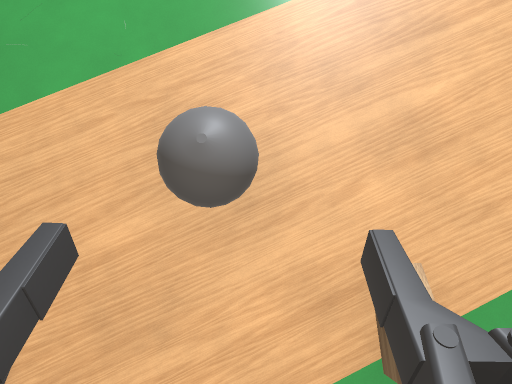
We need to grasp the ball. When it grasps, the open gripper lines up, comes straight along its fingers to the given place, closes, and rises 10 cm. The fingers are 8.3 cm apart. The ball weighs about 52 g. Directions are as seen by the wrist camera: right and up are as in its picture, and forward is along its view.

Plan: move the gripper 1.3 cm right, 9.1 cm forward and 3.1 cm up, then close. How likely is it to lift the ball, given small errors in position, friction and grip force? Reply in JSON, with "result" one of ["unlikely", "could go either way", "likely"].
{"result": "unlikely"}

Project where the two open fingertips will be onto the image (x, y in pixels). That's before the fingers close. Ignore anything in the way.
(183, 159) and (337, 162)
